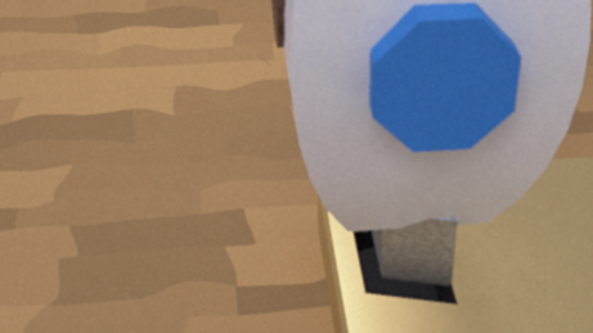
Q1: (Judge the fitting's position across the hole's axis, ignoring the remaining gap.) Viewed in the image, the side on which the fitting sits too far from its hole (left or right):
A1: Right

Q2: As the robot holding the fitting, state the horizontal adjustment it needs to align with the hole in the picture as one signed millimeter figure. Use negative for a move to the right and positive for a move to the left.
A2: +1 mm

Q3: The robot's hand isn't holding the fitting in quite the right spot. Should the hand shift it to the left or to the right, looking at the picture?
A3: It should shift it to the left.

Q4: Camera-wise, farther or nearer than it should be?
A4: Farther

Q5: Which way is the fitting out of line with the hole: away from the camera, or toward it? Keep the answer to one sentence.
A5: It is out of line away from the camera.

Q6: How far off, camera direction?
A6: 1 mm too far from the camera.
